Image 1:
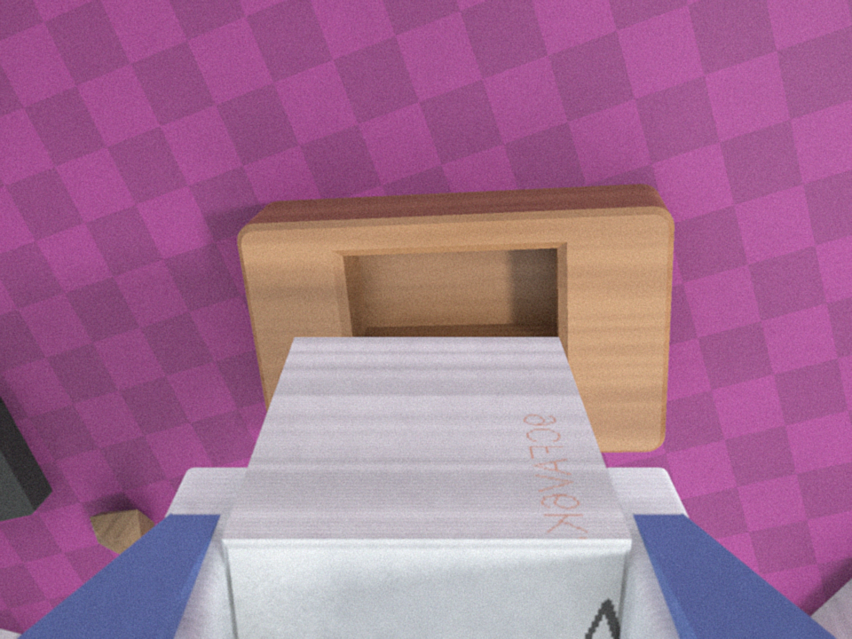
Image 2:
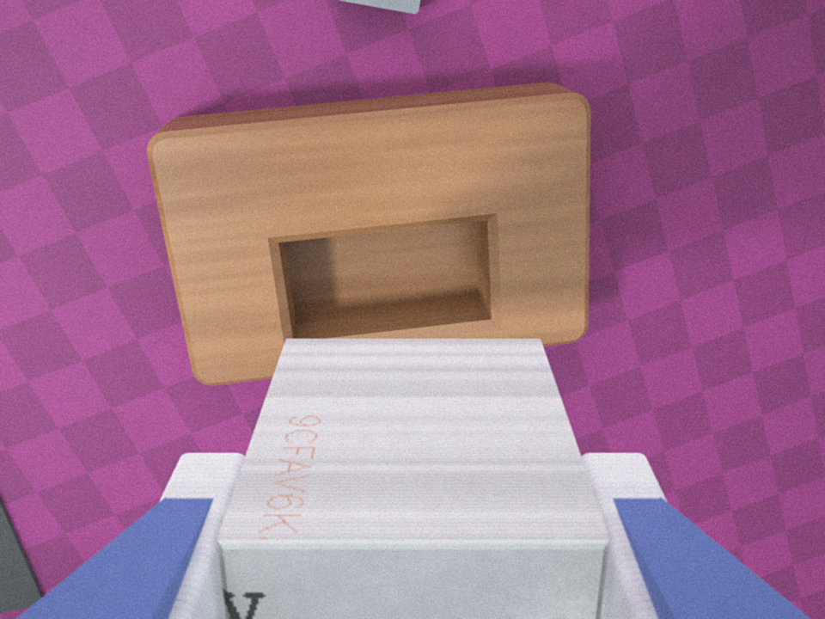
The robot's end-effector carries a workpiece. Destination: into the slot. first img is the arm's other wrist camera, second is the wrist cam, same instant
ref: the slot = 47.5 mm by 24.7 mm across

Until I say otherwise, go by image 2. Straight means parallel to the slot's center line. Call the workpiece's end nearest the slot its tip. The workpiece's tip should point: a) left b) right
a
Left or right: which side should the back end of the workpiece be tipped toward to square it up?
Right
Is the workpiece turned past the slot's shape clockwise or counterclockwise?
clockwise
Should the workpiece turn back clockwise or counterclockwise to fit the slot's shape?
counterclockwise
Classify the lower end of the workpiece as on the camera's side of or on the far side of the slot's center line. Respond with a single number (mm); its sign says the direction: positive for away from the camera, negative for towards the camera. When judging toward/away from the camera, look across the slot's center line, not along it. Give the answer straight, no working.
3.1
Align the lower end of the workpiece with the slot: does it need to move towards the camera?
yes
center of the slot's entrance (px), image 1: (451, 307)
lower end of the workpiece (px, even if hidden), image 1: (426, 391)
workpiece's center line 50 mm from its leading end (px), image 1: (426, 593)
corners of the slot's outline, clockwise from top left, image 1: (340, 258), (557, 250), (559, 354), (353, 359)
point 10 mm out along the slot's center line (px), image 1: (447, 325)
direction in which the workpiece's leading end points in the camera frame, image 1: [0.00, -0.39, 0.92]
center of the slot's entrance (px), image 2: (389, 285)
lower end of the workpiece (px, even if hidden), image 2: (413, 390)
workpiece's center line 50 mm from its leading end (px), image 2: (413, 590)
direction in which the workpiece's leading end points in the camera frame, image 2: [0.00, -0.39, 0.92]
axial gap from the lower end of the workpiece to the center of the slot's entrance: 45.3 mm
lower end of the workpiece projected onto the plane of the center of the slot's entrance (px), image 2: (391, 297)
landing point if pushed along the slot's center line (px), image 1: (449, 294)
